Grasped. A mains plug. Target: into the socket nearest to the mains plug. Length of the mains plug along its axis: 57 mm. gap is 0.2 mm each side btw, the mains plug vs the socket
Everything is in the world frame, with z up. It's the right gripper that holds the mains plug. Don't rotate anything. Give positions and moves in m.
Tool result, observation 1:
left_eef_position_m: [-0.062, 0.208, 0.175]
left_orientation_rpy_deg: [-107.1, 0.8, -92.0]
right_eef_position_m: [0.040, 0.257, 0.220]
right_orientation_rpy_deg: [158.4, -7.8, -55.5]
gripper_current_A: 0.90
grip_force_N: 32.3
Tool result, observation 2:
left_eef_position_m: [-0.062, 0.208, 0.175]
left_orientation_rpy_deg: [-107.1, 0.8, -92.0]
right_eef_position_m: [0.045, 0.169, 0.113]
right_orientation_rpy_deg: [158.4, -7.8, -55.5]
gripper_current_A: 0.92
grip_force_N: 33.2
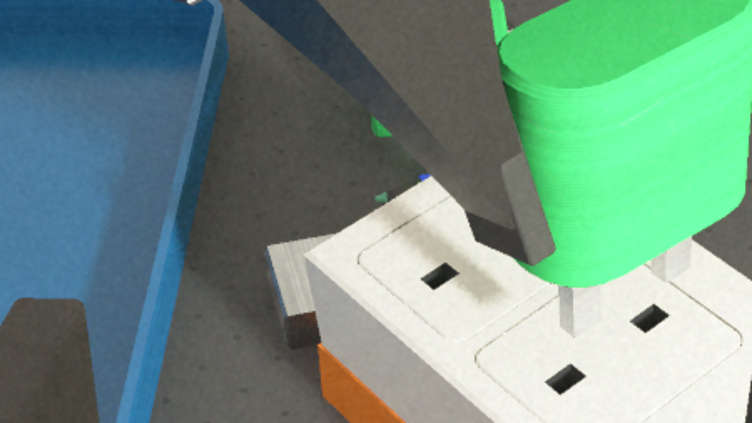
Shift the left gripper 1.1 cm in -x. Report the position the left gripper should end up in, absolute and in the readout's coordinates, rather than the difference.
[-0.073, 0.208, 0.175]

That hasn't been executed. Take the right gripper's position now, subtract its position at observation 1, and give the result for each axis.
[0.005, -0.088, -0.107]

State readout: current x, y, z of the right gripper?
[0.045, 0.169, 0.113]
